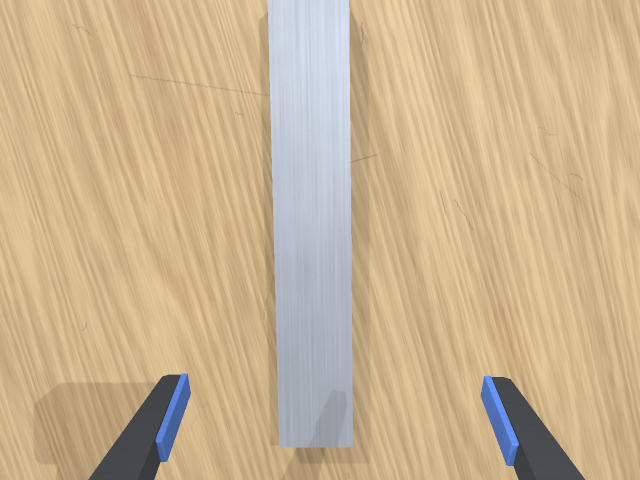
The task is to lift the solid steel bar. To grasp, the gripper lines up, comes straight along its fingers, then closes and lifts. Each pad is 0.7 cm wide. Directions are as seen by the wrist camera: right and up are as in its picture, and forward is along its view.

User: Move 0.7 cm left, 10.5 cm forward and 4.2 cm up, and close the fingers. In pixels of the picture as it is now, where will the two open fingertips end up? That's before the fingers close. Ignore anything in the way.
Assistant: [233, 229] and [393, 229]

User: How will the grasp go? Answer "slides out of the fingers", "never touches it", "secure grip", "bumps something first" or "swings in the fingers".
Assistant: secure grip

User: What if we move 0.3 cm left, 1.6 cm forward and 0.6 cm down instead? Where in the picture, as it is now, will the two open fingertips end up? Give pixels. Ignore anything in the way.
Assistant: [195, 386] and [455, 388]

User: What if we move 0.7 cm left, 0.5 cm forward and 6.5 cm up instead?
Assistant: [169, 138] and [450, 137]
